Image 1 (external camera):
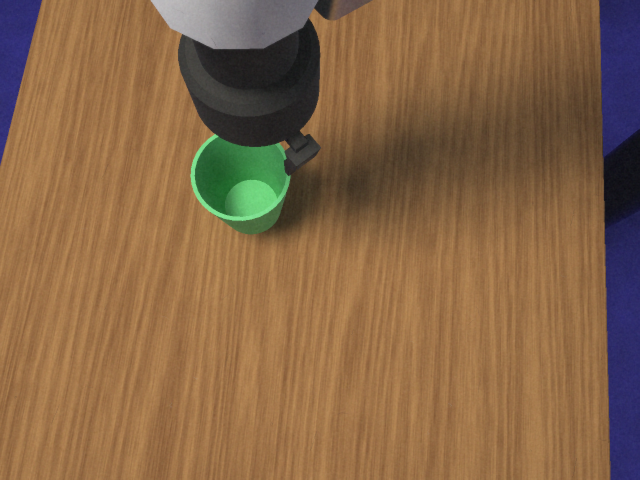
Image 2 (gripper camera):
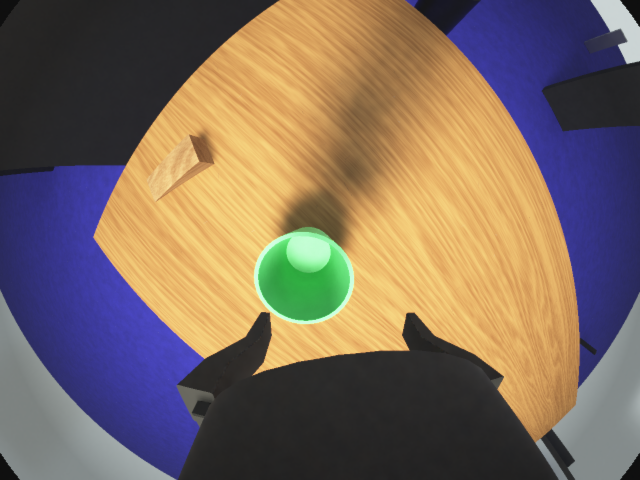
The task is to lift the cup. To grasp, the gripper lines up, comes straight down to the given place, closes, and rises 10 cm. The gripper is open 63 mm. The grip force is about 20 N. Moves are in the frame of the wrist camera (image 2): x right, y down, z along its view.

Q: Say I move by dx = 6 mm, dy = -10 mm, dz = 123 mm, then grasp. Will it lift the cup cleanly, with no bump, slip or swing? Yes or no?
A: Yes

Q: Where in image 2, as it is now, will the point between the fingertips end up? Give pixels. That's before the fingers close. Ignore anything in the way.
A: (335, 270)

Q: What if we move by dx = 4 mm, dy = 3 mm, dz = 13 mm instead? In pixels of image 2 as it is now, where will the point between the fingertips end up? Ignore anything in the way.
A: (345, 322)

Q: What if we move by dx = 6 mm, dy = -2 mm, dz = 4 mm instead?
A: (352, 319)

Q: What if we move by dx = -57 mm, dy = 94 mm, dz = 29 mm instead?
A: (254, 423)

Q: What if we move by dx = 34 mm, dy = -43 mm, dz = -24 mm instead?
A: (436, 231)
